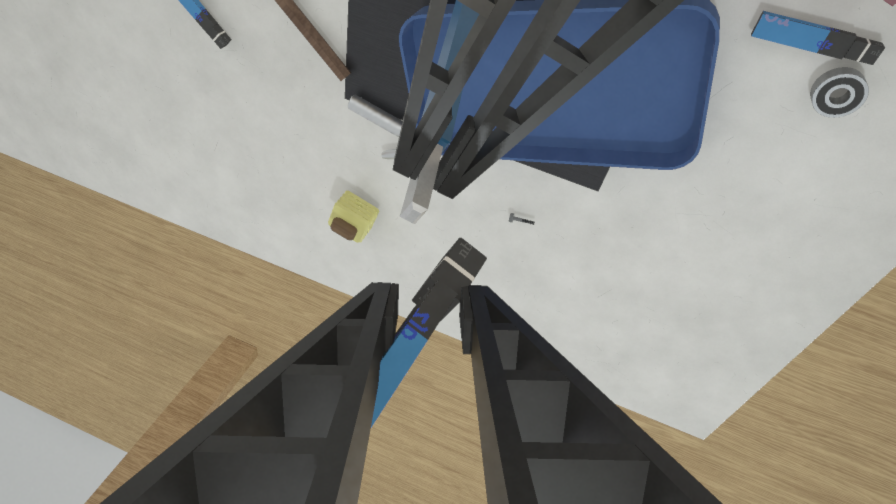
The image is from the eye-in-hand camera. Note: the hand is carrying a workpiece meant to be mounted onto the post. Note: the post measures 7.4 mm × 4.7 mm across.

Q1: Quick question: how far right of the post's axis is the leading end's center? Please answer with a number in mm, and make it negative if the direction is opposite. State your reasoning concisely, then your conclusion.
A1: Leading end at (464, 258), post at (412, 216)
Gap along the axis ≈ 2.6 mm
Pushed straight on, it lands at (465, 250)
Its miss has a component of 58.7 px right
Scale that way ≈ 3.7 px/mm
Offset = 58.7 / 3.7 = 15.9 mm
Final answer: +15.9
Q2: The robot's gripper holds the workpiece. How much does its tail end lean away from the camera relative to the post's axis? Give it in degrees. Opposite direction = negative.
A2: -7
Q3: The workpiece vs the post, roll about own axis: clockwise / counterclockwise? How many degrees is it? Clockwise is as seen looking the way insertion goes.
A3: Counterclockwise, 5°
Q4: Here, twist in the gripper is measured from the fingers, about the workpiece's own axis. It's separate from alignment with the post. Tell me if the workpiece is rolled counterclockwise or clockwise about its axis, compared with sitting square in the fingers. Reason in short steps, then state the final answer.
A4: Across its leading end, its midline runs from (450, 247) to (477, 268)
Square in the fingers, that would run from (448, 252) to (479, 263)
So it's rolled about 26° clockwise
Final answer: Clockwise
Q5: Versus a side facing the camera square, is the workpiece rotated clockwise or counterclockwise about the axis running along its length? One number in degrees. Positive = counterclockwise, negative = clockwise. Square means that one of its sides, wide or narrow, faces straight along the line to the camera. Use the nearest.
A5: -5
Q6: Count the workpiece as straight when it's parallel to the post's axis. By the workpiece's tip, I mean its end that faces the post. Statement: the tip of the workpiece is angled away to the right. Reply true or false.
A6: true
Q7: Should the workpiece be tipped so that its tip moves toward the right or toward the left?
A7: Its tip should move toward the left.
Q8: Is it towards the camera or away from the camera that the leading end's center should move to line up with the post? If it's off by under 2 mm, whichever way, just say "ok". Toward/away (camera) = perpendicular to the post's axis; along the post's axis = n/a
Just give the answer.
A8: Towards
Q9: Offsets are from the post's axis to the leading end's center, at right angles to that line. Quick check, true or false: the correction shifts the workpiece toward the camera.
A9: True
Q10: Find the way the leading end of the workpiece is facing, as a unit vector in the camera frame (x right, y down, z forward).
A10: [0.43, -0.59, 0.68]
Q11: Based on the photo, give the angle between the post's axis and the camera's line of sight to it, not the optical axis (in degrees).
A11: 49°
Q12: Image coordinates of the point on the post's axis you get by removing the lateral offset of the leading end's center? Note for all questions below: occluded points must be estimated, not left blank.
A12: (410, 223)
